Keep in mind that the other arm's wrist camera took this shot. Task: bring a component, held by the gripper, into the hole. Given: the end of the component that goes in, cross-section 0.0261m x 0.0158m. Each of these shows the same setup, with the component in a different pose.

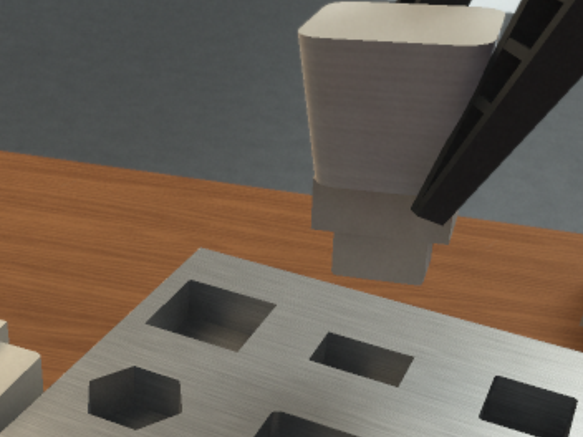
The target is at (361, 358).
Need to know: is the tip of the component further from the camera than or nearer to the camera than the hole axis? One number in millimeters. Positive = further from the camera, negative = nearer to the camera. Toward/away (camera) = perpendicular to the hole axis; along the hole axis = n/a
3.6

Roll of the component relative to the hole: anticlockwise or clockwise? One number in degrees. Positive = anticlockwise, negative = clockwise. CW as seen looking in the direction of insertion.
6

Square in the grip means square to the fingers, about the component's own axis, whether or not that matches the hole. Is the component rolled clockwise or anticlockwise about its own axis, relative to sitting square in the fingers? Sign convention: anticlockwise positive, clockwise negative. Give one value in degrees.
-32

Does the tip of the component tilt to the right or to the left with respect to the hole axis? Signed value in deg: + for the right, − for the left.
5

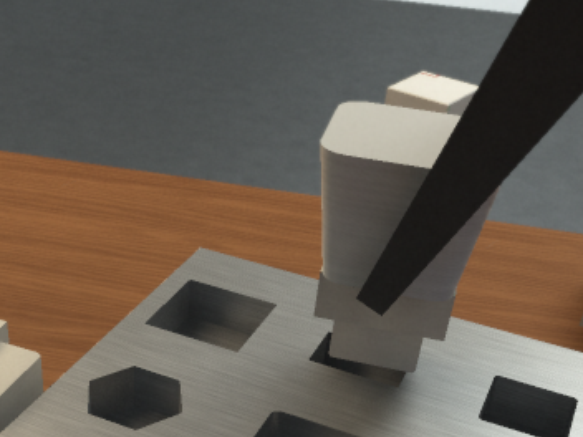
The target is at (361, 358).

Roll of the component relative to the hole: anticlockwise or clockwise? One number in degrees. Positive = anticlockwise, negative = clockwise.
10

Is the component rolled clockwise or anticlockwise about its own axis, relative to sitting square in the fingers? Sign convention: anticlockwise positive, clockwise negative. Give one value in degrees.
10

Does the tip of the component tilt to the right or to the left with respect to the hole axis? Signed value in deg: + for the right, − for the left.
0

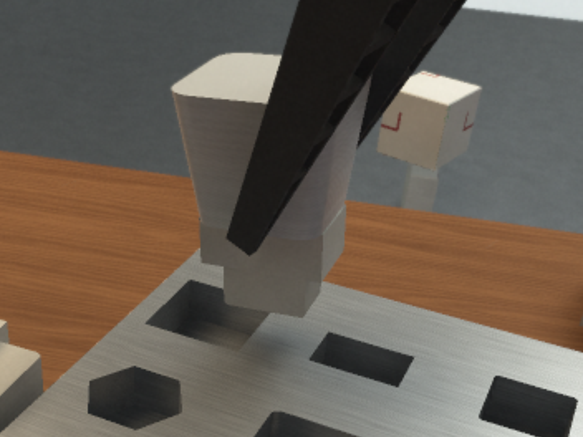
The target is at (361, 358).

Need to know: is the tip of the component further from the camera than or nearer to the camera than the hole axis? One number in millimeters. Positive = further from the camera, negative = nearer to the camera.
9.2

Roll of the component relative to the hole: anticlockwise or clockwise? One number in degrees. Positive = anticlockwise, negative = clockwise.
2

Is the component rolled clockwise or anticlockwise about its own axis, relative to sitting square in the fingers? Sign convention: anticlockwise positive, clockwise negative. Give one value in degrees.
7

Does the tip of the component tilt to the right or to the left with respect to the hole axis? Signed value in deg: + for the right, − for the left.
5
